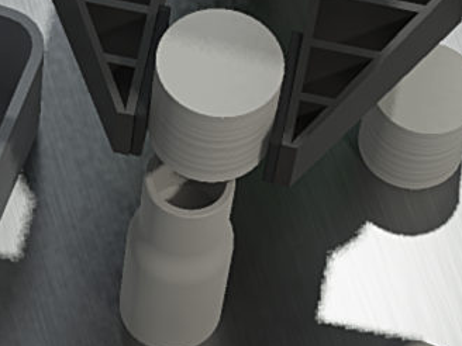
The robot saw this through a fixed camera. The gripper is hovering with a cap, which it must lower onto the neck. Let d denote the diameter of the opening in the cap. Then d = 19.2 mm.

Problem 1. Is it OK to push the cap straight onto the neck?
Not yet. Shift the cap 2.3 mm left and 2.0 mm to the far side. Then push it straight on.
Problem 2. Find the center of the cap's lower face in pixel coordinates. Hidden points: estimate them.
(209, 129)
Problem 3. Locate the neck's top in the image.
(190, 177)
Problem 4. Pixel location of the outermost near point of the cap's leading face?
(201, 181)
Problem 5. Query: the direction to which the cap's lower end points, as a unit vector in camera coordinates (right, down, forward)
[-0.06, 0.43, 0.90]
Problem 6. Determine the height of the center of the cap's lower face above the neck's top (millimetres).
22.1
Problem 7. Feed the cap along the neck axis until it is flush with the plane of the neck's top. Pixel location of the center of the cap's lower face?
(199, 187)
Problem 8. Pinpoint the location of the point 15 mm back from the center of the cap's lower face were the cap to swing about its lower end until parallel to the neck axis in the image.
(216, 87)
